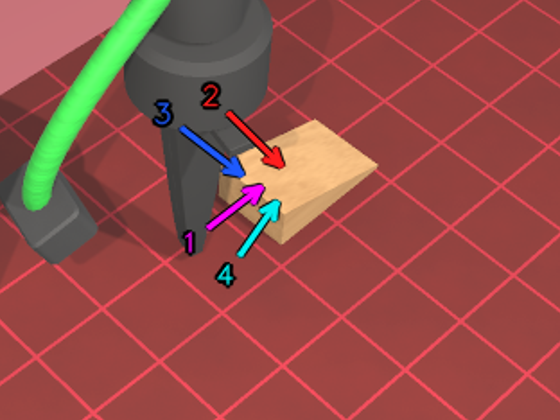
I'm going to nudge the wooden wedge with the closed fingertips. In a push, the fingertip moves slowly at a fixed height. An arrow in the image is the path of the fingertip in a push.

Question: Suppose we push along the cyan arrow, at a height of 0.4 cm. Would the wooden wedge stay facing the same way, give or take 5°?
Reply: Yes
